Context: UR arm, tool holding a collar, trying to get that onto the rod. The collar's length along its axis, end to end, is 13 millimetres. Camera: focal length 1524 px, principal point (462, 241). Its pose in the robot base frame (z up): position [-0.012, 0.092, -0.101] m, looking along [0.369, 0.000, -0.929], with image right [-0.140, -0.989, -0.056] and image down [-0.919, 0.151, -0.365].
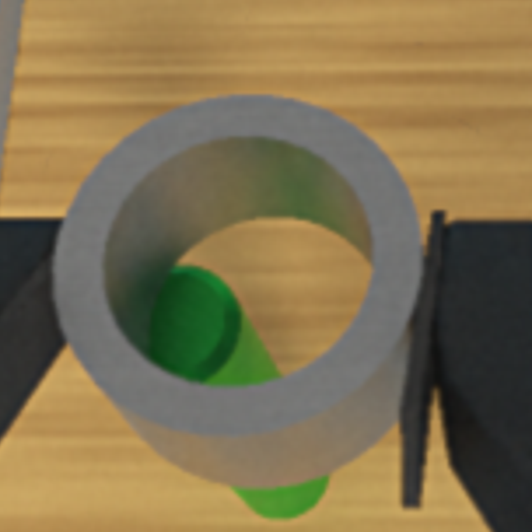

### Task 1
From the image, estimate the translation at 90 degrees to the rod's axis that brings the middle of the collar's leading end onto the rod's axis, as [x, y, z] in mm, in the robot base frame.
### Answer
[1.8, 7.0, 0.0]
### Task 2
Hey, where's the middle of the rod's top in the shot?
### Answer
(172, 322)
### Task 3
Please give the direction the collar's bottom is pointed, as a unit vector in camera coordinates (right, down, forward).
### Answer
[0.03, 0.39, 0.92]
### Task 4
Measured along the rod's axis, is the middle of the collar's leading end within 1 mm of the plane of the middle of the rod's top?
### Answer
yes
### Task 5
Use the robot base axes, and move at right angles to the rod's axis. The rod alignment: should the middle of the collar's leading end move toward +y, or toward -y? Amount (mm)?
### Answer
7.0 mm +y
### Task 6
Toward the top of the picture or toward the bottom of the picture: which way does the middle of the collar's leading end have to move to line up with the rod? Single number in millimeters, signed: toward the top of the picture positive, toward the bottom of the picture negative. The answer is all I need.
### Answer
0.8
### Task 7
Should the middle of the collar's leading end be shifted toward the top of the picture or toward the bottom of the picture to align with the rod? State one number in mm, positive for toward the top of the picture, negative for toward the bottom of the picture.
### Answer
0.8
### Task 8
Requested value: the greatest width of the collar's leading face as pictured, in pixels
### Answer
331
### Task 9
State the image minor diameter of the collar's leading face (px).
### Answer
303
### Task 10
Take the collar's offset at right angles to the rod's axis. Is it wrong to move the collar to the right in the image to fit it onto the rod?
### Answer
Yes
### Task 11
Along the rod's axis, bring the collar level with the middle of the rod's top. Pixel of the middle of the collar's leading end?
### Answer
(270, 330)
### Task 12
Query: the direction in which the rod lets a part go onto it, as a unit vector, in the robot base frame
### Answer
[0.00, 0.00, -1.00]
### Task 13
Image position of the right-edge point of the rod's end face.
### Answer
(224, 321)
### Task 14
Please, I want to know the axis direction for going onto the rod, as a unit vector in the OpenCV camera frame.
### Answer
[0.06, 0.37, 0.93]
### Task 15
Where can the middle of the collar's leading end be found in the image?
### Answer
(268, 328)
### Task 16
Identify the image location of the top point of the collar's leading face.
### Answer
(276, 179)
